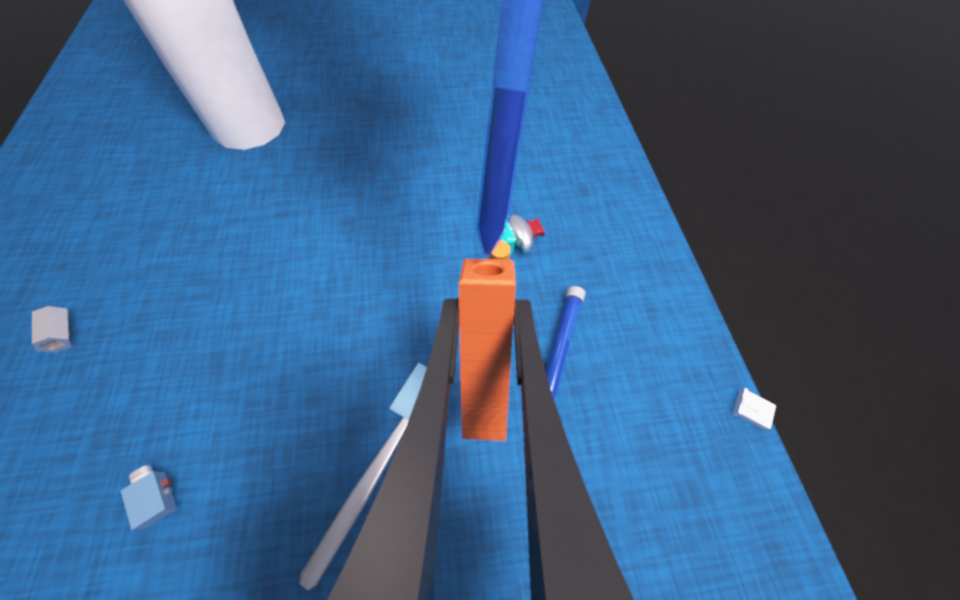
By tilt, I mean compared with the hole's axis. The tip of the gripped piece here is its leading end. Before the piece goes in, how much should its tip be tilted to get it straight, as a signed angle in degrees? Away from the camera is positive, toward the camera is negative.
-2°
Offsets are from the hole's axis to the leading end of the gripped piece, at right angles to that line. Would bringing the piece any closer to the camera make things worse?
Yes
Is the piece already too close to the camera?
Yes
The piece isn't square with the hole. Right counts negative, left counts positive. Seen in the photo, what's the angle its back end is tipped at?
-6°
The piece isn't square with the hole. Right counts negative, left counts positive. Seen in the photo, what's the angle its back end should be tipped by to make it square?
6°
